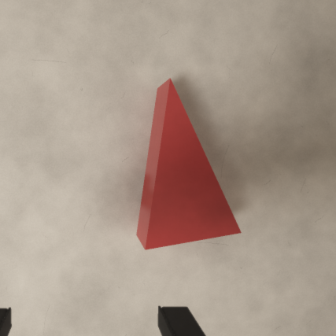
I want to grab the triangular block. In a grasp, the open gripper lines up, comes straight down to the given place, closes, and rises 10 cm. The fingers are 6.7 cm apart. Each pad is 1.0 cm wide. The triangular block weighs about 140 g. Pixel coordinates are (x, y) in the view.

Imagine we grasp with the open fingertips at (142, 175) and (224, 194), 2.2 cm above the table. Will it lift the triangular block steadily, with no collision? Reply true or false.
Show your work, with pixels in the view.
Way in: clear.
The fingers overlap it by 1.5 cm from their tips.
Width at the pads: 5.5 cm
Once gripped, the pads press on it about 15° from head-on.
Weight: about 140 g
Center of mass: (177, 185), 0.3 cm horizontally from the middle of where it's gripped
The pads can hold that.
Answer: true
